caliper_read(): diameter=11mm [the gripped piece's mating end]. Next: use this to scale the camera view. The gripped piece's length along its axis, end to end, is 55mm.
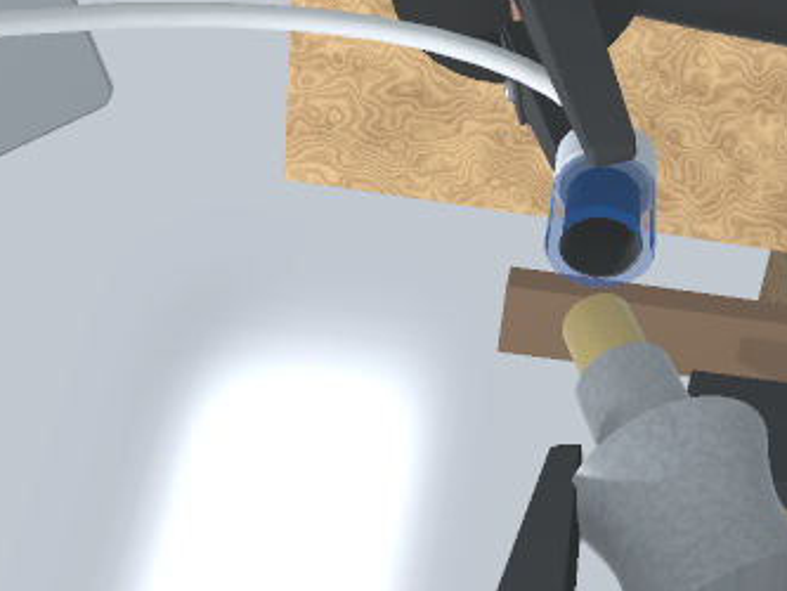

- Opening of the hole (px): (599, 248)
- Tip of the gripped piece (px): (595, 319)
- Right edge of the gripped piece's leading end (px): (626, 312)
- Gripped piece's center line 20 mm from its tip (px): (640, 414)
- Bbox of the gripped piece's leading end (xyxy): [562, 293, 626, 344]
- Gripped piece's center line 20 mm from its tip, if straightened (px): (586, 425)
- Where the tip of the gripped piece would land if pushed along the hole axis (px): (599, 270)
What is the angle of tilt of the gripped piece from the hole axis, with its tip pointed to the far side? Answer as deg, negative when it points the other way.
3
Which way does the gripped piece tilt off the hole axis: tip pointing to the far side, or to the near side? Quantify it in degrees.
3° to the far side
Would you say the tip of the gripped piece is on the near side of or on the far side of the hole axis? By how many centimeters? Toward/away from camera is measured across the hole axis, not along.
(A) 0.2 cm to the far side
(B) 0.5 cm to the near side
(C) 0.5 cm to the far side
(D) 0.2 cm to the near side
C
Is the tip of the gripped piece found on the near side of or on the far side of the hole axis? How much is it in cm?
0.5 cm to the far side
